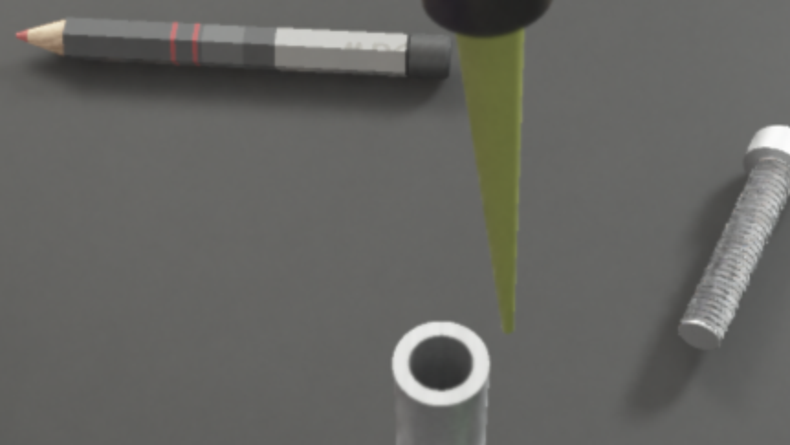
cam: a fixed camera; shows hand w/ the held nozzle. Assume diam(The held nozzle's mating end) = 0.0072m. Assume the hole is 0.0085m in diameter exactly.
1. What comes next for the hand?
Swing the held nozzle's back end 4 degrees right and 8 degrees towards the camera, pivoting on its bottom. Shift the held nozzle 8.2 mm left and 1.1 mm away from the camera. Then push it straight in.
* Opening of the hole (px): [441, 362]
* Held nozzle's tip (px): [508, 329]
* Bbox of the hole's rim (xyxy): [408, 334, 473, 391]
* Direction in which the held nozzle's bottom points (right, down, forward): [0.08, 0.61, 0.79]
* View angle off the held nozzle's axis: 40 degrees
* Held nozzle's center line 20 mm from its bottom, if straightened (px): [514, 235]
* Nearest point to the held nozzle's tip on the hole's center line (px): [440, 319]
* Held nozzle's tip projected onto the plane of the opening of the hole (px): [505, 372]
